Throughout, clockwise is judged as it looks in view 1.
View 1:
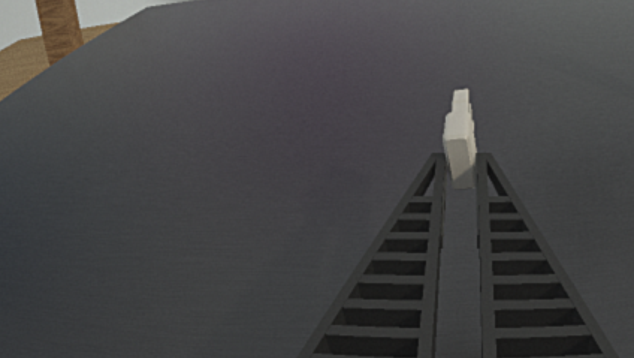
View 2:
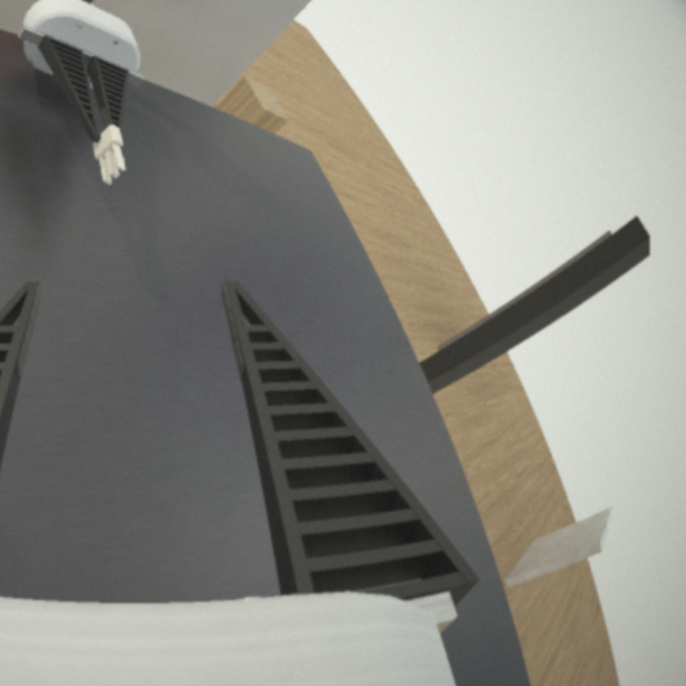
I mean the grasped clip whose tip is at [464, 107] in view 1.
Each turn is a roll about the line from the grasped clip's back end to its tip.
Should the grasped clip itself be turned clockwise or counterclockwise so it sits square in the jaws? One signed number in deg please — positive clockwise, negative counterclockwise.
8

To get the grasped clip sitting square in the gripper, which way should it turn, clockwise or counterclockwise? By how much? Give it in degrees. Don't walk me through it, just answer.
clockwise, 8 degrees
